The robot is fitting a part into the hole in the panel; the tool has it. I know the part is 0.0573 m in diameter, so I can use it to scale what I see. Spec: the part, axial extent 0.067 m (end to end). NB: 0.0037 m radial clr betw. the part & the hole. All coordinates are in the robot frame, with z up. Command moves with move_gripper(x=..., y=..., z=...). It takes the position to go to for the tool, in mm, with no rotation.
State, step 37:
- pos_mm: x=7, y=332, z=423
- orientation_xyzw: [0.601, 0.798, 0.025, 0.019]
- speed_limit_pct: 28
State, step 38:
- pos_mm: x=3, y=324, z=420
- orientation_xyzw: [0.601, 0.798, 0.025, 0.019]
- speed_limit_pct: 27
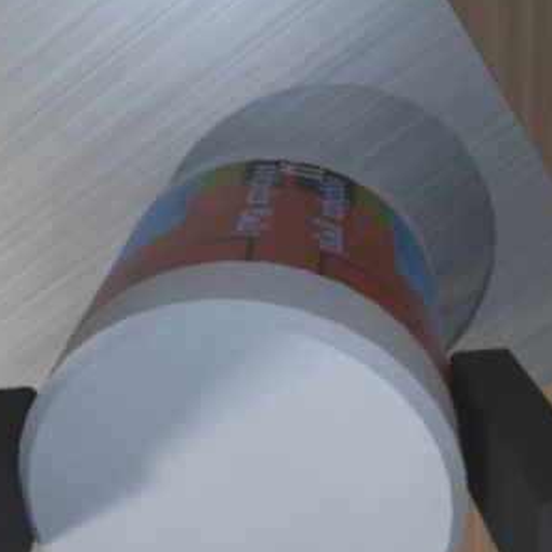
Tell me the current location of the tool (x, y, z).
x=3, y=324, z=420

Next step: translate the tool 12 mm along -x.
move_gripper(x=-9, y=324, z=420)

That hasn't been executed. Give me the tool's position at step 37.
x=7, y=332, z=423
